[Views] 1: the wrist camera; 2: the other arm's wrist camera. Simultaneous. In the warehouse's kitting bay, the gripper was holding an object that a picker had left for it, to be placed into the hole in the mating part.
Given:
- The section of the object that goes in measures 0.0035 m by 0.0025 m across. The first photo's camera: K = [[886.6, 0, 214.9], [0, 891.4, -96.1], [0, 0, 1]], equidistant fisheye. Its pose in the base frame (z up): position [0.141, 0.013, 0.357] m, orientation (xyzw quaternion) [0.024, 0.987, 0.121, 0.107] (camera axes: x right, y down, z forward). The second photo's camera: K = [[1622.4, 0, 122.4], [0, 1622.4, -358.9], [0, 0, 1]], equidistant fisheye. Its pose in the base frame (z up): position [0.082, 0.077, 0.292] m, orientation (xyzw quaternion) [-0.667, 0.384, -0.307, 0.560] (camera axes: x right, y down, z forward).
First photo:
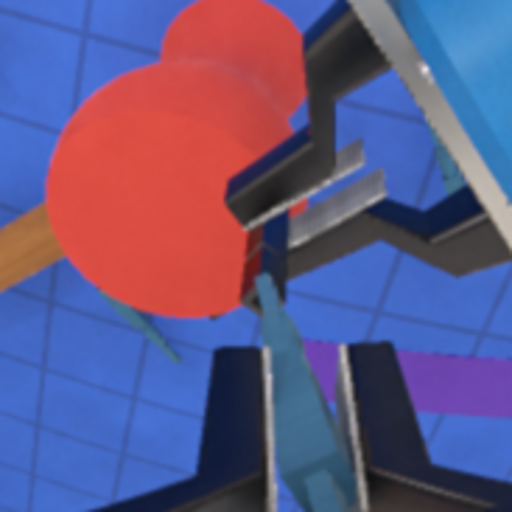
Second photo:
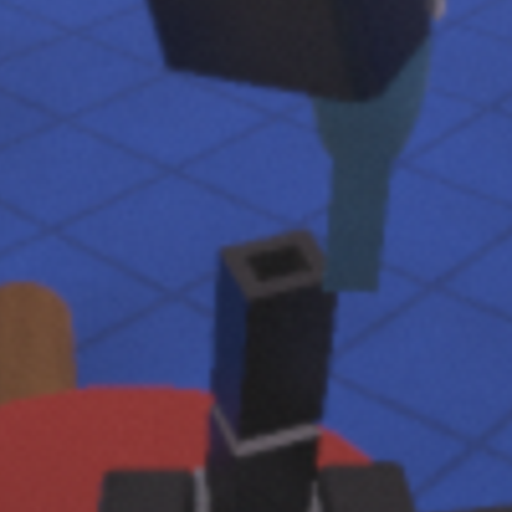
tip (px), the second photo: [350, 277]
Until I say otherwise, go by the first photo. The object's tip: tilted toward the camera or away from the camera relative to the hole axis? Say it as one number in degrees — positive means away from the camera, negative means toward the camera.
3.9
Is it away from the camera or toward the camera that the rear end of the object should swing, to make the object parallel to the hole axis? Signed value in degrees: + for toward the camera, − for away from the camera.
-3.9
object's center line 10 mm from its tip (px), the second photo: [360, 177]
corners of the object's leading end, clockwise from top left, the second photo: [324, 261], [378, 264], [377, 294], [322, 291]
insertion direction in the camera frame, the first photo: [0.09, -0.14, 0.99]
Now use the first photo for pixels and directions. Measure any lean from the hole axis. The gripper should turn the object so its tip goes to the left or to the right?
So the tip goes to the right.
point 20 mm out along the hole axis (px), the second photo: [298, 13]
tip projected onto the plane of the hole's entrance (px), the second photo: [348, 295]
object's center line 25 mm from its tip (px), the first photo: [287, 359]
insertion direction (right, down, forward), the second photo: [-0.01, 0.94, 0.34]
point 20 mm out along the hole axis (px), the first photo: [256, 369]
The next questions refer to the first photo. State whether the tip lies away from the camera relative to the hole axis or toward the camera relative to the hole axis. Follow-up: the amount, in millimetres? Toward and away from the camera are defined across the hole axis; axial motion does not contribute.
5.5 mm toward
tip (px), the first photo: [265, 282]
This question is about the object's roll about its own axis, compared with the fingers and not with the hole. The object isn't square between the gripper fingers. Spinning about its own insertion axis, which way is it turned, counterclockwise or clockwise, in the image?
counterclockwise
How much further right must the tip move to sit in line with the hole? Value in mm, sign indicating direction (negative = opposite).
-0.1
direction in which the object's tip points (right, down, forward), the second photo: [0.04, 0.87, 0.50]
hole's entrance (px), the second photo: [278, 262]
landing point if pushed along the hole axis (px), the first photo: [265, 277]
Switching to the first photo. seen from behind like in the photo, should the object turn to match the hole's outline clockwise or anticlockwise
anticlockwise
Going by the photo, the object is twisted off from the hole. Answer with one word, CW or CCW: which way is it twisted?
CW
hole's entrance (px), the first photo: [262, 302]
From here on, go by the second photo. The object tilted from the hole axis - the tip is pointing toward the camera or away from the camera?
away
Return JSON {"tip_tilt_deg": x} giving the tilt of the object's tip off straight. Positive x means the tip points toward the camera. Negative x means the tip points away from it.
{"tip_tilt_deg": -10.4}
